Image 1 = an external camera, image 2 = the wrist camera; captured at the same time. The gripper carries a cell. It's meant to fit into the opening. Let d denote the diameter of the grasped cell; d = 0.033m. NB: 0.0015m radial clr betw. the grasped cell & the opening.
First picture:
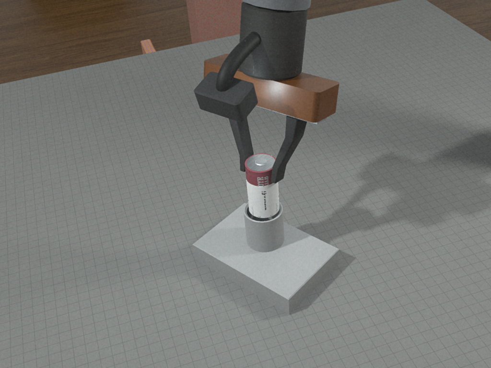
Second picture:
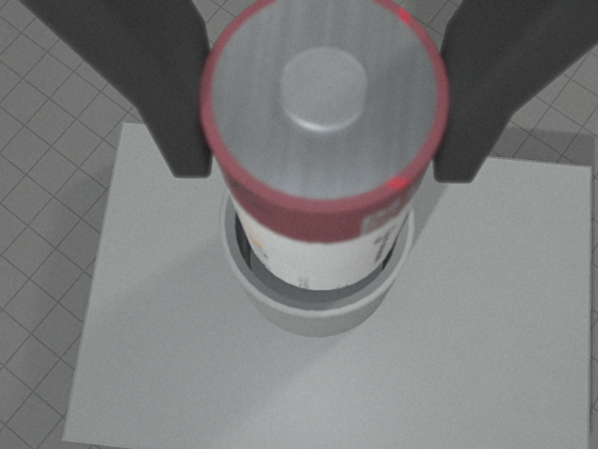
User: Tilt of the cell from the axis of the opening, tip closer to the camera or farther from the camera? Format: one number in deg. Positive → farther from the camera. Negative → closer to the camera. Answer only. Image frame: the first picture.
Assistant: 0
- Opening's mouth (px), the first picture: (263, 209)
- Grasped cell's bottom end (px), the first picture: (264, 208)
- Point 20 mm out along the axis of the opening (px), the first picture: (262, 194)
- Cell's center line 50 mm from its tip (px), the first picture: (261, 171)
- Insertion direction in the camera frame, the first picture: [0.07, 0.79, 0.61]
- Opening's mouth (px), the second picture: (316, 218)
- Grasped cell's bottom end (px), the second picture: (321, 214)
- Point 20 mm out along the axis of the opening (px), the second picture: (316, 191)
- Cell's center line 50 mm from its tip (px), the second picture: (323, 123)
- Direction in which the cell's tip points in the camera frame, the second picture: [0.02, 0.25, 0.97]
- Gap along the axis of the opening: 1 mm
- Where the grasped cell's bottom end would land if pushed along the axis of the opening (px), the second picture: (321, 216)
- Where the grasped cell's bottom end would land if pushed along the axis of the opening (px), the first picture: (264, 209)
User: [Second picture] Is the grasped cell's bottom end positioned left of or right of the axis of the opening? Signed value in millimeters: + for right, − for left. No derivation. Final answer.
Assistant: 1
